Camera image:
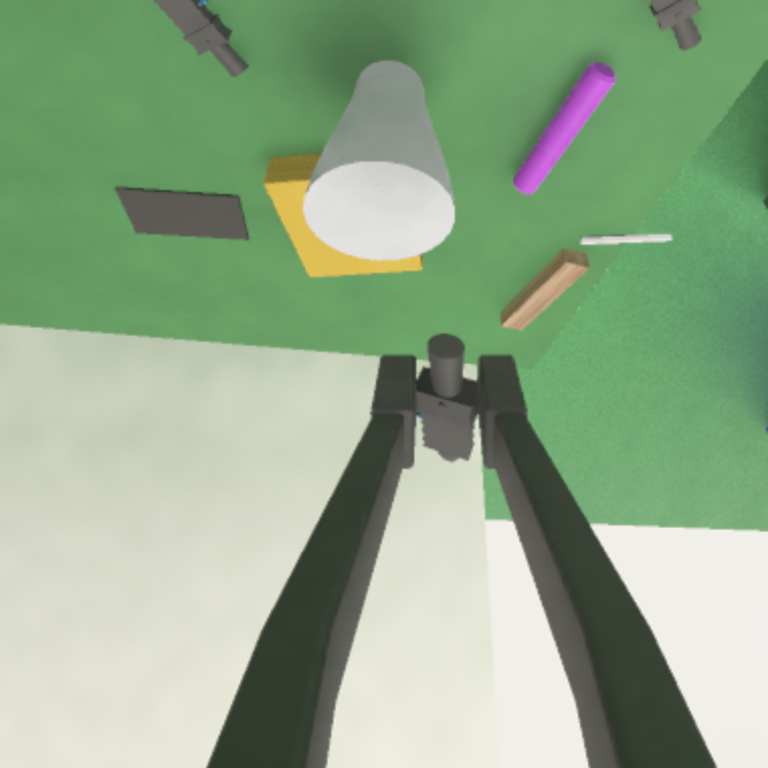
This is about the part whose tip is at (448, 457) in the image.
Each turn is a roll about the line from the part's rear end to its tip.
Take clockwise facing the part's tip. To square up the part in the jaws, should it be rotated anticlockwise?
No
